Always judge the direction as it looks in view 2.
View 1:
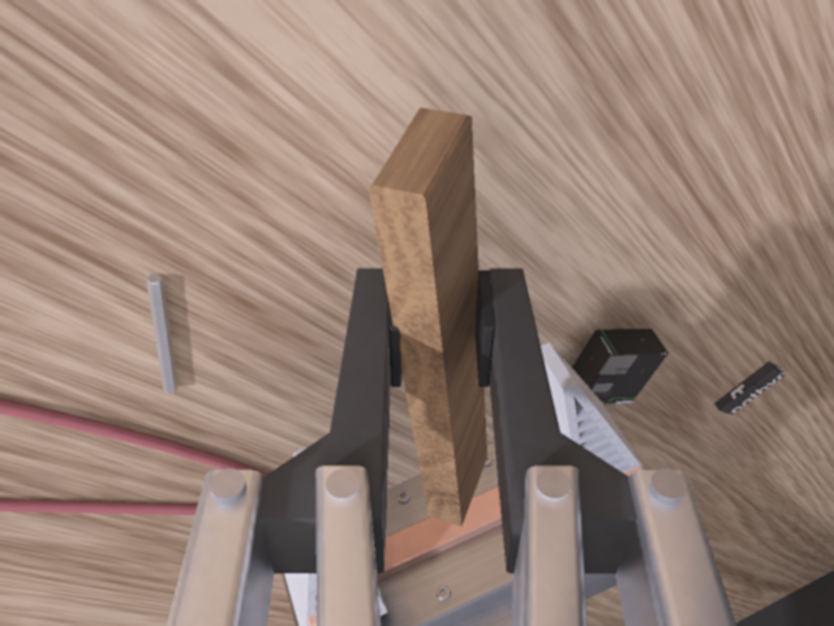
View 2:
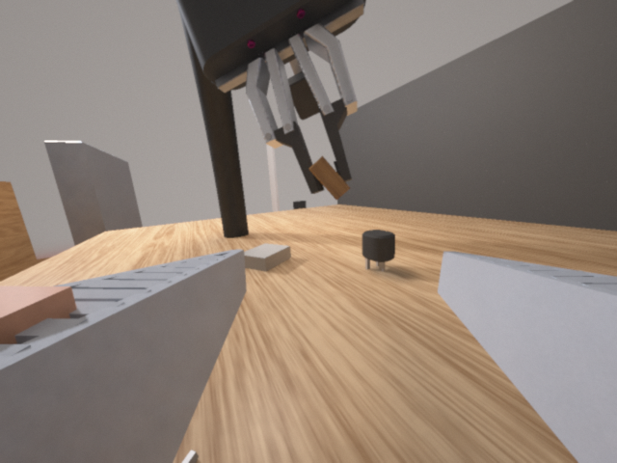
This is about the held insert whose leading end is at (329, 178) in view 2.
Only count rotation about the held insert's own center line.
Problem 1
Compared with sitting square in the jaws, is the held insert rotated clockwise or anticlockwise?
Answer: anticlockwise
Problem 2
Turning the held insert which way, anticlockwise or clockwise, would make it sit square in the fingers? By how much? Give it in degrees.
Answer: clockwise, 21.3 degrees
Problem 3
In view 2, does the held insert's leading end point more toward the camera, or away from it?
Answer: toward
